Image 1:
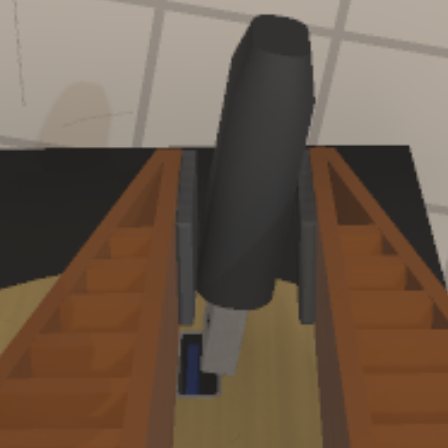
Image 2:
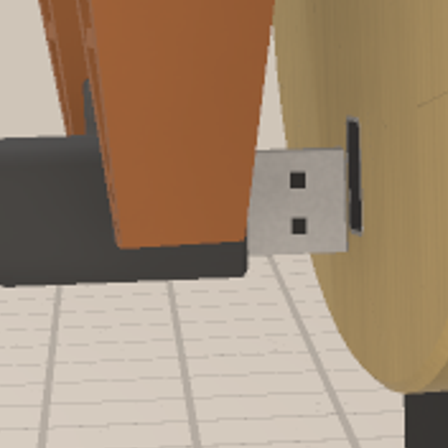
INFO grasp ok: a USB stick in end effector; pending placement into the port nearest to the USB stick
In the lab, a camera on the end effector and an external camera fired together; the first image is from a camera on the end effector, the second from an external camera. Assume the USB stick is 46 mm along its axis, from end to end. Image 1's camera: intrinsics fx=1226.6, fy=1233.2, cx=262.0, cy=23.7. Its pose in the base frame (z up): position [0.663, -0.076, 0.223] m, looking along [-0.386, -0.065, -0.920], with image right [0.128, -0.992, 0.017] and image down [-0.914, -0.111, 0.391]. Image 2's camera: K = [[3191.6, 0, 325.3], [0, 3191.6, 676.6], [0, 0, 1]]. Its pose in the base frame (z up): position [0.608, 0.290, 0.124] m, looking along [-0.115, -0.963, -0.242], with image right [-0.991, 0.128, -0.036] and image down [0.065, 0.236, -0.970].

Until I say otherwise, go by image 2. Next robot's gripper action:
Swing the USB stick's rear end 10° to the near side, pivoting on its tip. Move the USB stick 2.6 mm toward the top of the picture and 2.8 mm to the near side. Then guide it straight in.

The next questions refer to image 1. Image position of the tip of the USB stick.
(218, 346)

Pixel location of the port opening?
(198, 363)

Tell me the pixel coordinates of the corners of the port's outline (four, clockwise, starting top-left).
(181, 333), (219, 333), (217, 394), (177, 395)

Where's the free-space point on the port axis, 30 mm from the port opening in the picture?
(193, 165)

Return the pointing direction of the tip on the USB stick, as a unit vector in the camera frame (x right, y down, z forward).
[-0.18, 0.91, 0.39]

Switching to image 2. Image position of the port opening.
(354, 176)

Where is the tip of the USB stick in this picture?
(345, 199)

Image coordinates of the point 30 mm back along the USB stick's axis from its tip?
(90, 209)

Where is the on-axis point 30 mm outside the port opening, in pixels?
(102, 191)

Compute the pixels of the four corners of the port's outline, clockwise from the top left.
(346, 119), (358, 122), (362, 232), (350, 228)

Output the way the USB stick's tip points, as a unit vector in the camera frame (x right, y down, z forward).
[1.00, -0.05, 0.07]

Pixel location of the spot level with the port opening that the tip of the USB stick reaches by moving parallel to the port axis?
(349, 199)

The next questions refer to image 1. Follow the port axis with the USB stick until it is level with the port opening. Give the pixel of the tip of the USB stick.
(218, 349)

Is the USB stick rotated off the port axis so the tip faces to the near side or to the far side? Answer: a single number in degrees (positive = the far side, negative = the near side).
1
